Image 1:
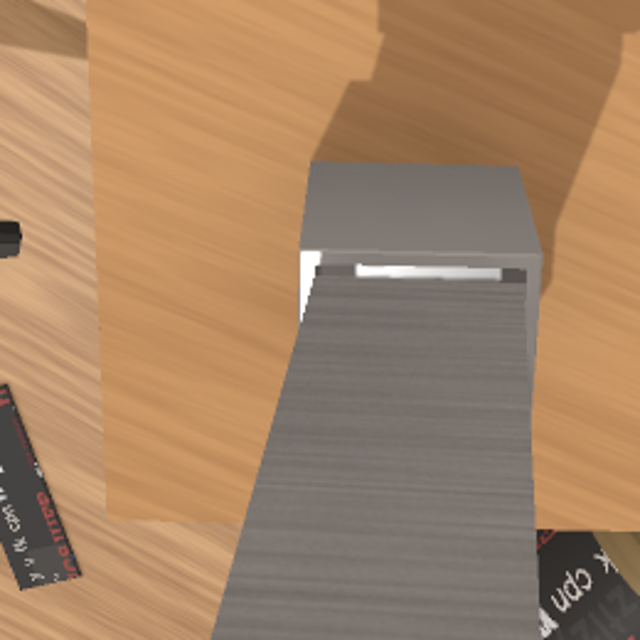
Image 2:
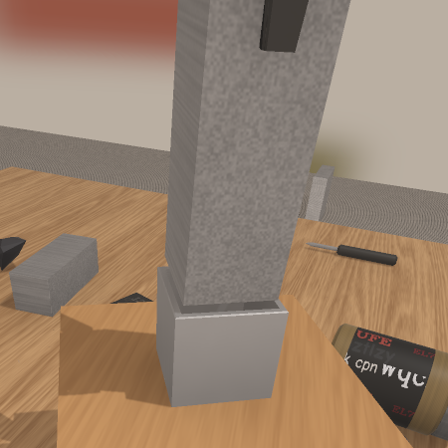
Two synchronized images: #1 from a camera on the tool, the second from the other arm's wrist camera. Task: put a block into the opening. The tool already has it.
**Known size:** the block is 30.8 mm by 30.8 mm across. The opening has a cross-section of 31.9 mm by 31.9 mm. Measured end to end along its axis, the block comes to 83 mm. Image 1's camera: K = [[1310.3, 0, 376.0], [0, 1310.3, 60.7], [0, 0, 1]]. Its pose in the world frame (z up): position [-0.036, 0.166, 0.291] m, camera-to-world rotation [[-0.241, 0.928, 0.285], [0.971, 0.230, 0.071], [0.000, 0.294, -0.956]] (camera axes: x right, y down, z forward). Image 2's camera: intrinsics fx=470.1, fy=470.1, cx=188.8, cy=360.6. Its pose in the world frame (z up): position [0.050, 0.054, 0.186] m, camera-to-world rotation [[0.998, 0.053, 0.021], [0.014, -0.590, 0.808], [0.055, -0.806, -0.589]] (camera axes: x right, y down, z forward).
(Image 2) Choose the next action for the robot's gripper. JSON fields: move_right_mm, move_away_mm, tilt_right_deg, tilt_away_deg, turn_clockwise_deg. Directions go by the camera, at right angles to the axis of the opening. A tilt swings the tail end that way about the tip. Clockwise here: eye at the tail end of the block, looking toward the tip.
{"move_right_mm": 0.4, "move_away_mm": 0.2, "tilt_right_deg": -2, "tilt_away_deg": 4, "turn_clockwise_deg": 1}
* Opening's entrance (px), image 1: (416, 361)
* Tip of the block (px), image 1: (417, 371)
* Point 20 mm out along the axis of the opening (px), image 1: (421, 435)
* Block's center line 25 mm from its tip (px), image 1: (407, 470)
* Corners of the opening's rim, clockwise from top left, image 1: (313, 264), (527, 269), (514, 454), (311, 449)
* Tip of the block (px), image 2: (218, 277)
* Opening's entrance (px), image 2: (218, 287)
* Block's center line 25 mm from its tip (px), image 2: (228, 204)
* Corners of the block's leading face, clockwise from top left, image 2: (164, 256), (247, 253), (277, 300), (183, 306)
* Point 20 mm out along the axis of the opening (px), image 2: (224, 230)
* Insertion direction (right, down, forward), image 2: [-0.06, 0.81, 0.59]
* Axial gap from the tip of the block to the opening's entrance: 0.004 m
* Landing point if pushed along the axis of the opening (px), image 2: (217, 287)
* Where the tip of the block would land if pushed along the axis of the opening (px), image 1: (416, 358)
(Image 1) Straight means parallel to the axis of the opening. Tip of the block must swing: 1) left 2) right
1
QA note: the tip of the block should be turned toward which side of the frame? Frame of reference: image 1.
Left
